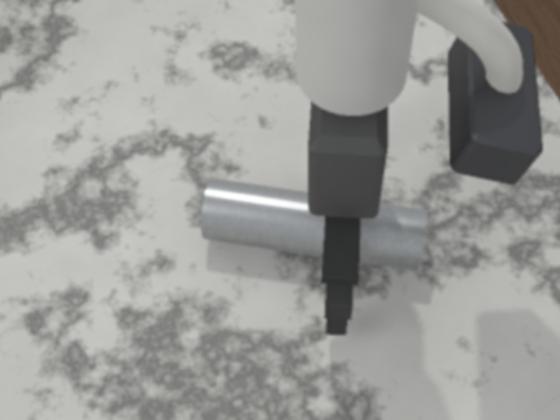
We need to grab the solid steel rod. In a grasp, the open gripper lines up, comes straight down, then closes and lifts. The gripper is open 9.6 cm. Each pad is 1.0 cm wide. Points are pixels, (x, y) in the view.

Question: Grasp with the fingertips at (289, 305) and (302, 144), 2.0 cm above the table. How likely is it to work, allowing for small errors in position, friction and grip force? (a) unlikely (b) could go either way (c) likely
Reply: b
